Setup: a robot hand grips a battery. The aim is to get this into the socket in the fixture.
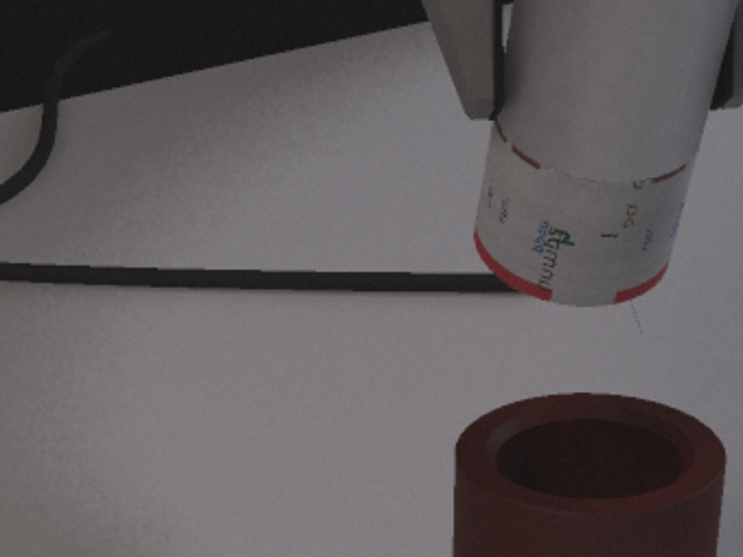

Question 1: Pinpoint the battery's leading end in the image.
(571, 245)

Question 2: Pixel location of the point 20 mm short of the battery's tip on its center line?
(593, 141)

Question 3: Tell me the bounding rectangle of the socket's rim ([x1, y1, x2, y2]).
[496, 409, 683, 493]

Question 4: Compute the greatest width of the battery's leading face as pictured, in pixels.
197

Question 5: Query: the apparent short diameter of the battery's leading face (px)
120

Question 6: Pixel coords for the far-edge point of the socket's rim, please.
(591, 409)

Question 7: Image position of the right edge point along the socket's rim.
(684, 452)

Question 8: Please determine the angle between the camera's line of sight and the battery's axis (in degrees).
54.0

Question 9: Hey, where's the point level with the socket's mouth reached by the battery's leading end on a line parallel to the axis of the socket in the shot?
(559, 463)

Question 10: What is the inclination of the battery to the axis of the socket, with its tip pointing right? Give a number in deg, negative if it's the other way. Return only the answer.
-7.9

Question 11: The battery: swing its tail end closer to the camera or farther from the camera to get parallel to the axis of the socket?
farther

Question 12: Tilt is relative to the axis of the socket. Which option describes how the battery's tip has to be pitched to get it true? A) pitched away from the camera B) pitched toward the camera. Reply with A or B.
B

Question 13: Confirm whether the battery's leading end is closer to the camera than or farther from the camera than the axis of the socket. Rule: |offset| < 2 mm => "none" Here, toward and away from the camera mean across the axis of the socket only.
closer

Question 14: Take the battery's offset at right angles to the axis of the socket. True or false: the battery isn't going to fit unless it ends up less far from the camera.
False
